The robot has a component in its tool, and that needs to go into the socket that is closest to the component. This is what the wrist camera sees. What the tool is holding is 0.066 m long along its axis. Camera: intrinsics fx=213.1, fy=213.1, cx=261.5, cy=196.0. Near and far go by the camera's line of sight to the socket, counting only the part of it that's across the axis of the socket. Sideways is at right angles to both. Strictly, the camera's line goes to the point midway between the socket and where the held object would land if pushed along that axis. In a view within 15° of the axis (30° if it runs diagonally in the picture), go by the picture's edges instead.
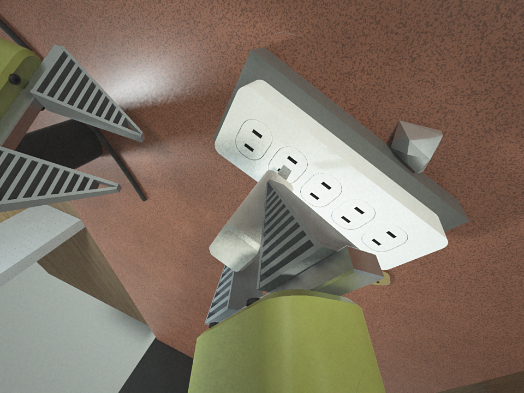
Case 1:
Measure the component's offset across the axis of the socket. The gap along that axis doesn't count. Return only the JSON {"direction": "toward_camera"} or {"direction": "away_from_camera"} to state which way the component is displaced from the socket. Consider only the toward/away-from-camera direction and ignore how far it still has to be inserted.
{"direction": "toward_camera"}
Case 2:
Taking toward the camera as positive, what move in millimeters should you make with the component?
-3.1 mm
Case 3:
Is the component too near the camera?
Yes
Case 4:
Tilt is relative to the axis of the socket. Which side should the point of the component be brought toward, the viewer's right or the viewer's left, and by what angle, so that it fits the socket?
The viewer's left, 1.8°
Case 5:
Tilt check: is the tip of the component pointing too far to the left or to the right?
right
